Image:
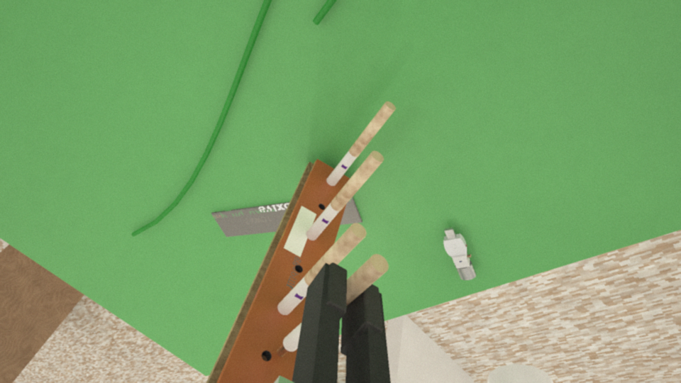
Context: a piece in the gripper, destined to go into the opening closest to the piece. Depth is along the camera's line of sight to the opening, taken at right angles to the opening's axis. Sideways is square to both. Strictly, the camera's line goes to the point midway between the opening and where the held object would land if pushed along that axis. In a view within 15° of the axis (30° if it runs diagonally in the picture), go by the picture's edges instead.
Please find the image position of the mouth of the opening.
(266, 355)
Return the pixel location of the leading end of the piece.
(280, 352)
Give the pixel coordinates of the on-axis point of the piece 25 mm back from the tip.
(304, 331)
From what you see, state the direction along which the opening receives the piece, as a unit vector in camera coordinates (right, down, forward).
[-0.49, 0.60, 0.63]
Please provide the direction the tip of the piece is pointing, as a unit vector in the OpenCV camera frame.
[-0.49, 0.60, 0.63]
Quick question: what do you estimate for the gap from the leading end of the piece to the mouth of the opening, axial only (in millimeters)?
2.7
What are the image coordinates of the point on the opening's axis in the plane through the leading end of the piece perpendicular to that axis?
(268, 353)
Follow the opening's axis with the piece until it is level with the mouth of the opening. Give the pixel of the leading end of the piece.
(278, 354)
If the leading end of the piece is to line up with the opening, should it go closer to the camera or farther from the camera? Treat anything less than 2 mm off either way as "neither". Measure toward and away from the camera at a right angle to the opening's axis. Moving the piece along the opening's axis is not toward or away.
Closer
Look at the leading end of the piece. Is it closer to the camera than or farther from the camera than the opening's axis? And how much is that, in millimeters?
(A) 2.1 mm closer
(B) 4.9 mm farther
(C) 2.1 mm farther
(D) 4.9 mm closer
B
